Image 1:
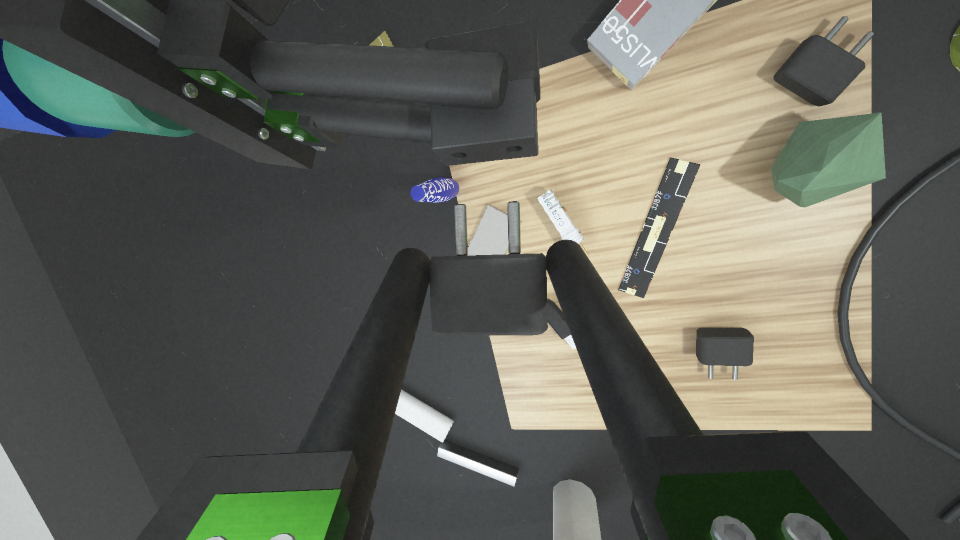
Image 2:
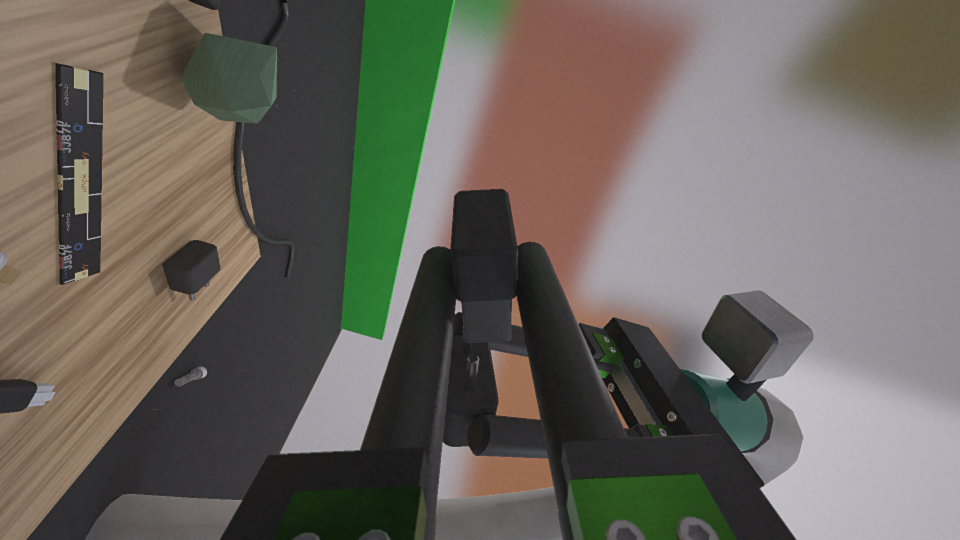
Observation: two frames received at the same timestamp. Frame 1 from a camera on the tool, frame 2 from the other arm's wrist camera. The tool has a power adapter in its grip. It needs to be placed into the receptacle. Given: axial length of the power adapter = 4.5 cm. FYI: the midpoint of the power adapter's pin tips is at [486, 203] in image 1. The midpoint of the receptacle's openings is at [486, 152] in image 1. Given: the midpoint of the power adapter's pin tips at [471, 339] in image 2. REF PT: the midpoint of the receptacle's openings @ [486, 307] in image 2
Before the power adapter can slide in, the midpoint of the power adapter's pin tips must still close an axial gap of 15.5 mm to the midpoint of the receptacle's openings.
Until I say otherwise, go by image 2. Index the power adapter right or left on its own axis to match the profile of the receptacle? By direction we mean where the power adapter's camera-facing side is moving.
Left
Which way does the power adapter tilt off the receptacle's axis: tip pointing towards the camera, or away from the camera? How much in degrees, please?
1° away
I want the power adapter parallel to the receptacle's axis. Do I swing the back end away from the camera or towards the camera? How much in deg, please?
1° away
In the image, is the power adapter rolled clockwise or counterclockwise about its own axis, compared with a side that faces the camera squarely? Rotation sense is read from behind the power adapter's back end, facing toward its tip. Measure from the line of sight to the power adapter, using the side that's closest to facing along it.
Clockwise
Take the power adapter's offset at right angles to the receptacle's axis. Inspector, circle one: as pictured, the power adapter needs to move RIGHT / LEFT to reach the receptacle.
Right
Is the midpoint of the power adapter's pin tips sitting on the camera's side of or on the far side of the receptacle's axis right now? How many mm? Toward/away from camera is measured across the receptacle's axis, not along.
1.4 mm to the camera's side
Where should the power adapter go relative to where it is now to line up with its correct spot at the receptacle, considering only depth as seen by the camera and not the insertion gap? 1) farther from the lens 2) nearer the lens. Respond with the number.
1
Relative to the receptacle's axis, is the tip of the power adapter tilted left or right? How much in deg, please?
8° right
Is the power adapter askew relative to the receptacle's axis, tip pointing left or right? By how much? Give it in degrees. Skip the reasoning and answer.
8° right
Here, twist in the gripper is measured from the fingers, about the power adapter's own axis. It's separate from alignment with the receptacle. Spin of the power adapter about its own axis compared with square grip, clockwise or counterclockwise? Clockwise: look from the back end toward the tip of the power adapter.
Counterclockwise
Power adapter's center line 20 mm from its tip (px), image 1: [488, 259]
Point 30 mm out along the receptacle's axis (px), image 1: [488, 239]
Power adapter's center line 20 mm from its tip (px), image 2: [467, 371]
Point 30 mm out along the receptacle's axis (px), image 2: [489, 358]
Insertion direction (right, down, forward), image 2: [-0.04, -0.77, -0.64]
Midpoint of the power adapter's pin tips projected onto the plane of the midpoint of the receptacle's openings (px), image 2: [468, 311]
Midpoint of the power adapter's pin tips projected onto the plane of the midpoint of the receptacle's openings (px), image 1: [485, 160]
